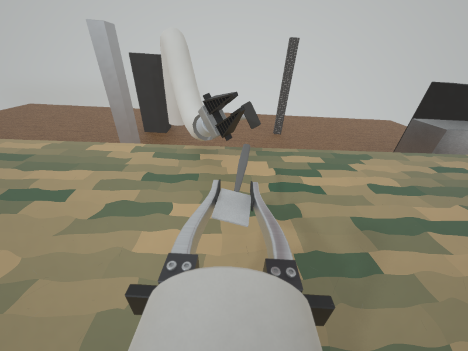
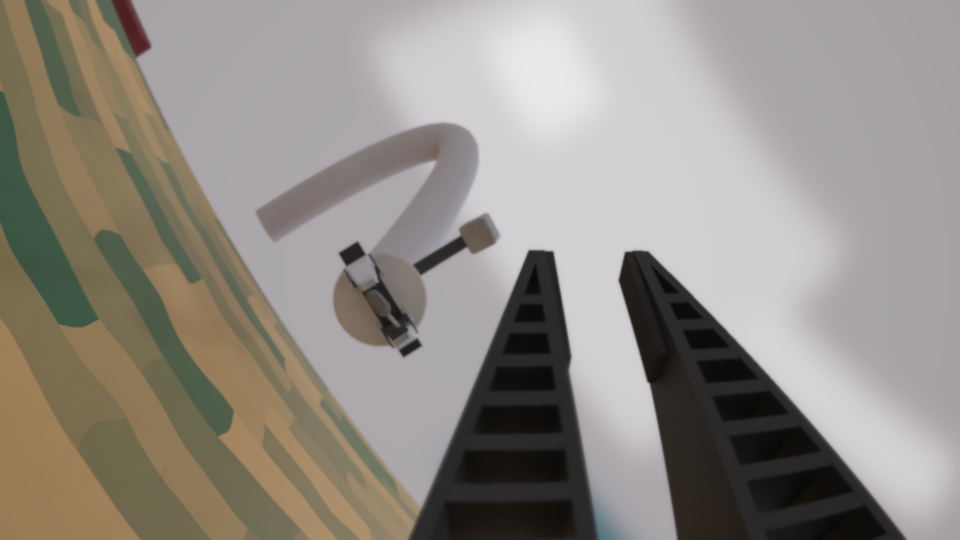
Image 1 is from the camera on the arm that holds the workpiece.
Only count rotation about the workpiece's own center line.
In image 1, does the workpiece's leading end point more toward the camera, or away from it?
Away
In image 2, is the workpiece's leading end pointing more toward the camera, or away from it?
Toward
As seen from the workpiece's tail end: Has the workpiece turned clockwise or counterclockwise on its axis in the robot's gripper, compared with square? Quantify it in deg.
Clockwise, 9°
